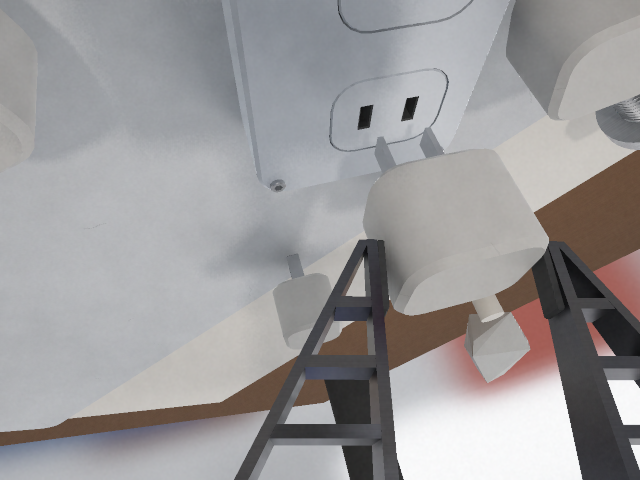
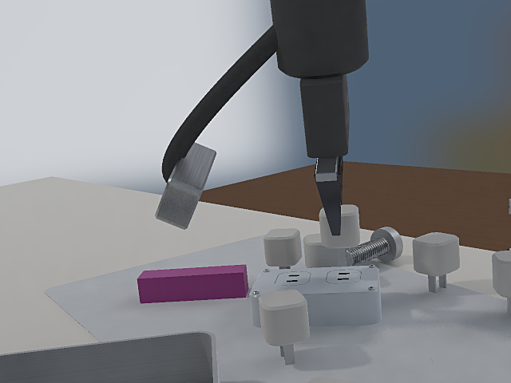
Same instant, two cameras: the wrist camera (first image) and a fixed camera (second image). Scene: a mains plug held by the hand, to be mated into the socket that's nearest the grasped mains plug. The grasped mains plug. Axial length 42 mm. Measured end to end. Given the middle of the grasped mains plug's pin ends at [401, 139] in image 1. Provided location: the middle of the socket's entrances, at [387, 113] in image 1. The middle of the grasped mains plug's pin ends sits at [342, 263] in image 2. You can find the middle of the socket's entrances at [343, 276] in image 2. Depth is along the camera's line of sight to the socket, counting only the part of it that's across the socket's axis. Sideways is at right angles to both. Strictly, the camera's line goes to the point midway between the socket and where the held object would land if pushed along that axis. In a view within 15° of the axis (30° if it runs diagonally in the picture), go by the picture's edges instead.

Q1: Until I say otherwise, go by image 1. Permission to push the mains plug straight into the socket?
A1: Yes. It's lined up and straight, so push it straight in.
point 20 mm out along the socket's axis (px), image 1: [415, 170]
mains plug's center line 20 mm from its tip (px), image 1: [431, 201]
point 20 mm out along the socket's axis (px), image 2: [341, 250]
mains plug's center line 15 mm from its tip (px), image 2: [341, 244]
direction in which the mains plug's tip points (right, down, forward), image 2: [0.10, 0.98, 0.19]
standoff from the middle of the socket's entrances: 10 mm
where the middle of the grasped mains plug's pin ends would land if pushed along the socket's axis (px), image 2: [343, 276]
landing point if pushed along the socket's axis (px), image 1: [388, 113]
